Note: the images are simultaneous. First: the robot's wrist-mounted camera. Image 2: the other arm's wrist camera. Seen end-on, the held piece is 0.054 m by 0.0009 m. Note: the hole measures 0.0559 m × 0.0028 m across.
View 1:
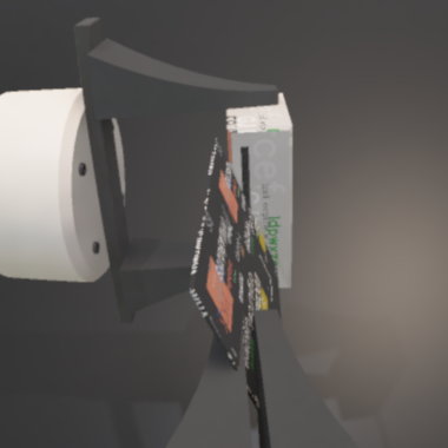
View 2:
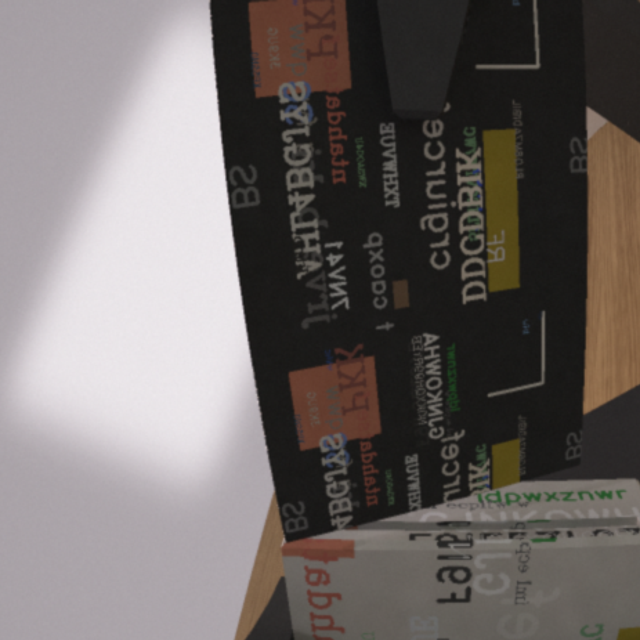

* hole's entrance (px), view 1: [247, 219]
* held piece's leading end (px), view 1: [248, 207]
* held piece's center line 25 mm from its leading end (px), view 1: [247, 244]
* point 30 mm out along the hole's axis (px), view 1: [250, 268]
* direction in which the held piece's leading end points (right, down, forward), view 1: [0.10, -0.31, 0.95]
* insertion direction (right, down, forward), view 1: [0.06, -0.37, 0.93]
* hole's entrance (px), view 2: [484, 525]
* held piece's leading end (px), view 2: [442, 502]
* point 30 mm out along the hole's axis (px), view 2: [491, 360]
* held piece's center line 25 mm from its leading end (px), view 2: [435, 365]
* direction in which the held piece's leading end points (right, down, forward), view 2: [0.06, 0.92, 0.39]
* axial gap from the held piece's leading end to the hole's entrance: 4.5 mm
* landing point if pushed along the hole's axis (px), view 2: [442, 524]
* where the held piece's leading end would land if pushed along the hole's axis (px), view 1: [247, 201]
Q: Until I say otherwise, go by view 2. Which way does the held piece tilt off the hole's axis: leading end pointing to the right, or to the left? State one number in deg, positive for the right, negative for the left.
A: 3
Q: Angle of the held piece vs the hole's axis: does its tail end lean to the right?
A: no
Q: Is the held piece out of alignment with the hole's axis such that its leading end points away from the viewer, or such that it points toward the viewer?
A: away
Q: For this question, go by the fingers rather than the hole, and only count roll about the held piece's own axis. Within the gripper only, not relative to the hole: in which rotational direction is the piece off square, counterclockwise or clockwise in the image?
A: Counterclockwise
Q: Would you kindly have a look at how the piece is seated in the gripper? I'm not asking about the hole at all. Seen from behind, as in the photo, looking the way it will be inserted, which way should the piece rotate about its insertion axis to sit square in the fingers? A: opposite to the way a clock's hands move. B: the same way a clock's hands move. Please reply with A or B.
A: B
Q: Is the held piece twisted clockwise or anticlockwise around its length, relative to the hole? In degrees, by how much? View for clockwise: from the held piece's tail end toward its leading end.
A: 21° anticlockwise
